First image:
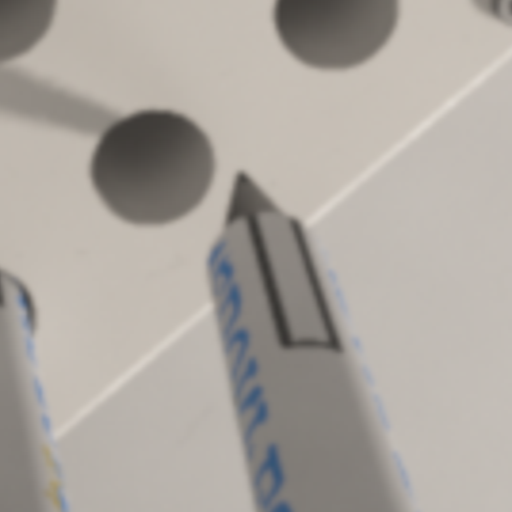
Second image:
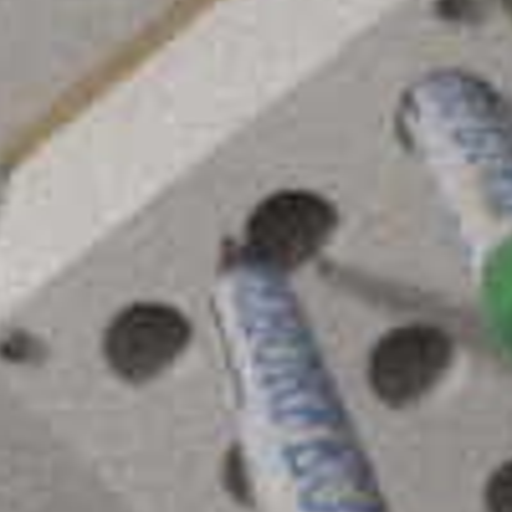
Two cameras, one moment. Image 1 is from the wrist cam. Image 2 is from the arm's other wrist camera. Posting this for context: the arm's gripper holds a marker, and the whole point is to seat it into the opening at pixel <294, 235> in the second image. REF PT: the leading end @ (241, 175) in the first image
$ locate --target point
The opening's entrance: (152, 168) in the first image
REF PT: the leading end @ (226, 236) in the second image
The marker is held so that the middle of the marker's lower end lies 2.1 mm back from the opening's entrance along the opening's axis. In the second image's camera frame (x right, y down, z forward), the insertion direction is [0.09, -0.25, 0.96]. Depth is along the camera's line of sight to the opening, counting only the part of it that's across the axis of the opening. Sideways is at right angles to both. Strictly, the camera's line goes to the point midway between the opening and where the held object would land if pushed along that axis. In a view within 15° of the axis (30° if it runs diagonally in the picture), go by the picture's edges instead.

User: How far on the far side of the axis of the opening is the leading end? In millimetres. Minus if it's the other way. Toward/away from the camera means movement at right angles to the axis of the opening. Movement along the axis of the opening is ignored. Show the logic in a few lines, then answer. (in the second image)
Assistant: The second image: leading end at (226, 236), opening at (294, 235)
The first image: leading end at (241, 175), opening at (152, 168)
Let g be the gap along the axis, d the offset away from the second image's camera, and s the offset to the right in the second image
s ≈ -9.6 mm
In the second image it looks -1.3 mm out along the axis: 0.42 g + 0.91 d + 0.05 s = -1.3
In the first image it looks 4.8 mm out along the axis: 0.42 g - 0.88 d - 0.23 s = 4.8
Solving: g = 2.2 mm, d = -1.9 mm
Answer: -1.9

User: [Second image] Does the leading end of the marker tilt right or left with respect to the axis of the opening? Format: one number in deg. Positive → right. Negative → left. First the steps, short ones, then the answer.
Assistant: Leading end at (226, 236)
50 mm back along its center line: (294, 428)
If it were straight, that would be at (241, 432)
The difference has a component of 52.6 px right
At about 9.37 px/mm, that's 52.6 / 9.37 = 5.6 mm
Its back end leans asin(5.6 / 50) = 6° that way, so its leading end points left
Answer: -6

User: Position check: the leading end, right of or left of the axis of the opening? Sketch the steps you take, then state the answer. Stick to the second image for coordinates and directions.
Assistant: Leading end at (226, 236), opening at (294, 235)
Gap along the axis ≈ 2.1 mm
Pushed straight in, it lands at (226, 230)
Its miss has a component of 66.7 px left
Scale that way ≈ 6.98 px/mm
Offset = 66.7 / 6.98 = 9.6 mm
Answer: left
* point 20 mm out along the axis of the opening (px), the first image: (187, 243)
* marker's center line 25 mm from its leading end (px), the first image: (269, 277)
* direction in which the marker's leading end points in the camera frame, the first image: [0.04, -0.25, 0.97]
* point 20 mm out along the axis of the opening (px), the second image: (306, 300)
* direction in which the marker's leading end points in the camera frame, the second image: [-0.02, -0.24, 0.97]
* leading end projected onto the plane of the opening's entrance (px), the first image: (236, 168)
